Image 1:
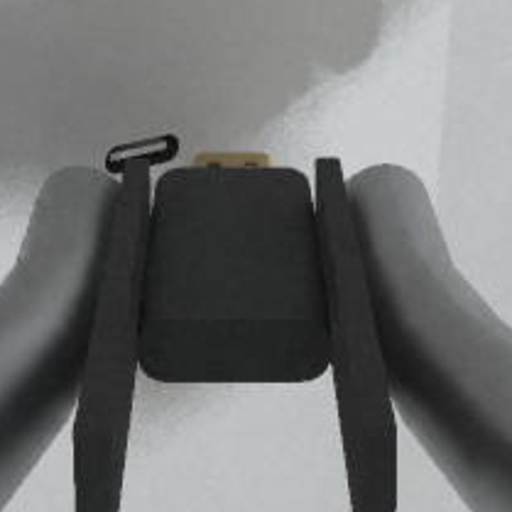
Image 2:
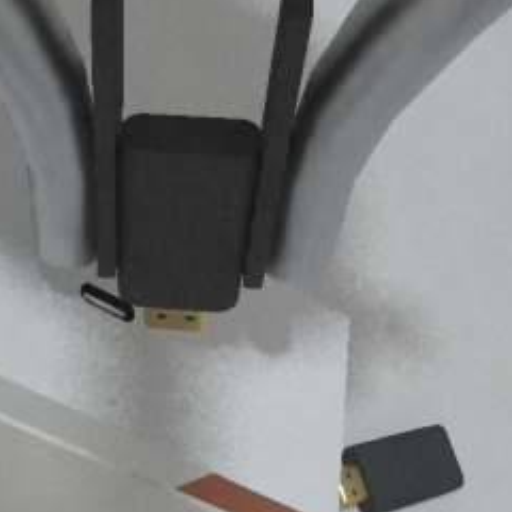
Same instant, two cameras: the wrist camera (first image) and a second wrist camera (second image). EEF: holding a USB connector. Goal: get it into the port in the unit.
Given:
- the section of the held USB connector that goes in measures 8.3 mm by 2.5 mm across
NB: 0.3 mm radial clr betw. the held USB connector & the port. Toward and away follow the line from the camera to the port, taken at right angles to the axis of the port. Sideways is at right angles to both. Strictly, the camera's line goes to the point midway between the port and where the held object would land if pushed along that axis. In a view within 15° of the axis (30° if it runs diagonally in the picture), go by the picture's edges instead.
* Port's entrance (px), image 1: (142, 154)
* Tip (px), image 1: (232, 163)
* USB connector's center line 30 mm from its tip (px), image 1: (233, 306)
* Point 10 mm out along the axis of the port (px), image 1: (198, 189)
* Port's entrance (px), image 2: (107, 302)
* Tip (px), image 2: (175, 322)
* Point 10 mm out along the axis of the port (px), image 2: (153, 273)
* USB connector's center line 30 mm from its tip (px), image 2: (187, 176)
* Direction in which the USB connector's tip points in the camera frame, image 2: [0.06, 0.51, 0.86]
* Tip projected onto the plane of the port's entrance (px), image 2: (155, 334)
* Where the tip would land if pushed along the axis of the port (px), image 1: (208, 149)
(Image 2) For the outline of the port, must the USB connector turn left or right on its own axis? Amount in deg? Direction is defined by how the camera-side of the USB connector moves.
Left, 3°
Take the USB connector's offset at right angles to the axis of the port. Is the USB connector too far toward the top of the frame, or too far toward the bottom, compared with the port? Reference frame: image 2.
Too far toward the bottom
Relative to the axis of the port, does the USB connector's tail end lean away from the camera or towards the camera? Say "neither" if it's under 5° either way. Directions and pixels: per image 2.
Towards
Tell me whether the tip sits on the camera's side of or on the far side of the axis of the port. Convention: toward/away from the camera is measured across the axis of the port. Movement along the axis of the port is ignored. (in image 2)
Far side
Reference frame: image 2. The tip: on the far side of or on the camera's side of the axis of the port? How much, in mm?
Far side, 4.4 mm
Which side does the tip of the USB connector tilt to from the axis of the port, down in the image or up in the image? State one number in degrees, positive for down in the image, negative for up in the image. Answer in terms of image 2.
+27
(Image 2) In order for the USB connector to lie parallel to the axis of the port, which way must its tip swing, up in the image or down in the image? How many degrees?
Up, 27°
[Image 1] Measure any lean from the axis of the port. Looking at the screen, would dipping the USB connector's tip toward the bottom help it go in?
Yes
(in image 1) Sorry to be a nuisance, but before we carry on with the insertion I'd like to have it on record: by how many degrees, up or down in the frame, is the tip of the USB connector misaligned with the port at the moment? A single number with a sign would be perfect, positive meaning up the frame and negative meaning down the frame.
+19°
